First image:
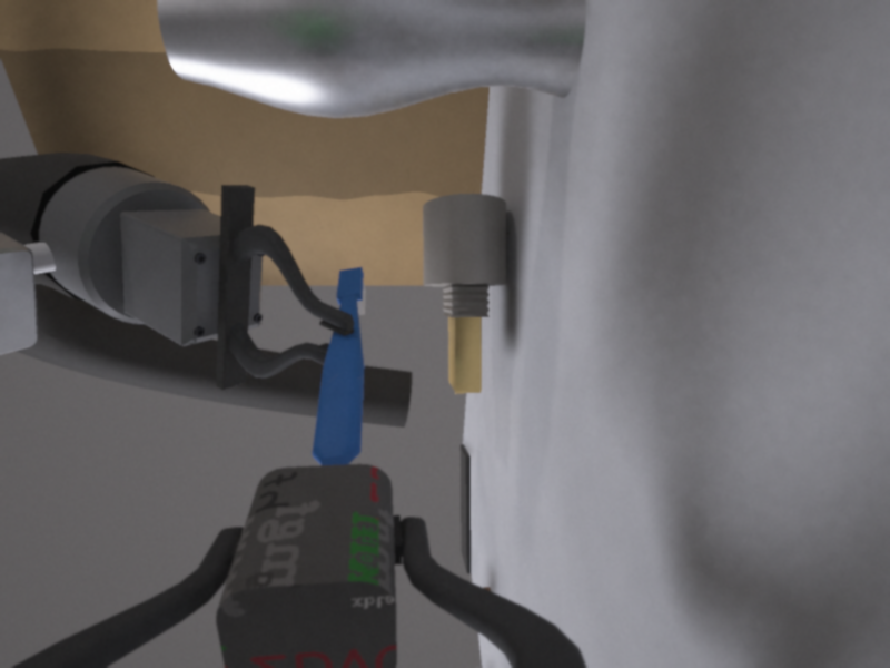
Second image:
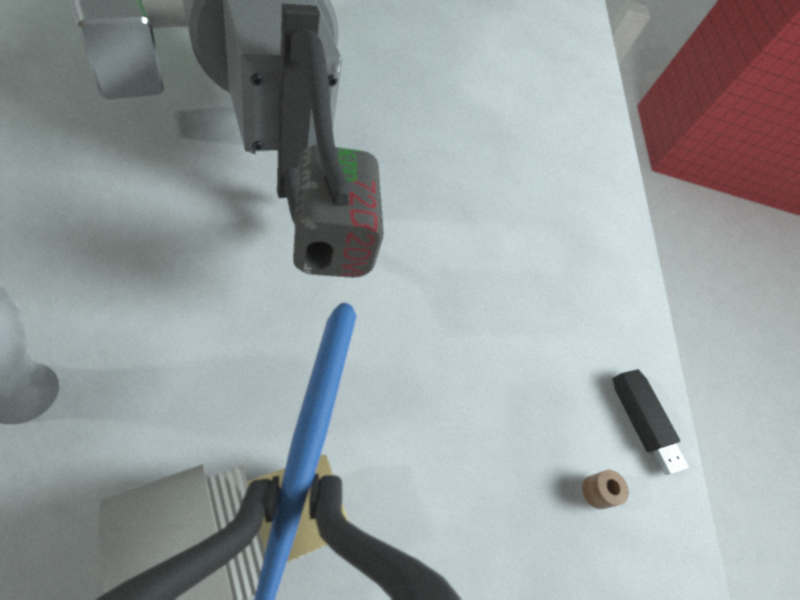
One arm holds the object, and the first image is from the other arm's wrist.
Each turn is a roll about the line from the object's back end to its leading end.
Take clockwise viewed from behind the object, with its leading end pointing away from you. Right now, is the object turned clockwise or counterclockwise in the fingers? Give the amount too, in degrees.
20 deg clockwise

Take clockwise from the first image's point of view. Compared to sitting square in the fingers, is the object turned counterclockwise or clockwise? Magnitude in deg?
20 deg counterclockwise

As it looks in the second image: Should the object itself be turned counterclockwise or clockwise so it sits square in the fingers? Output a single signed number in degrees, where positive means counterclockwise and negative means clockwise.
20

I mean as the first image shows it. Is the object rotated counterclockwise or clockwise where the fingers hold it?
Counterclockwise
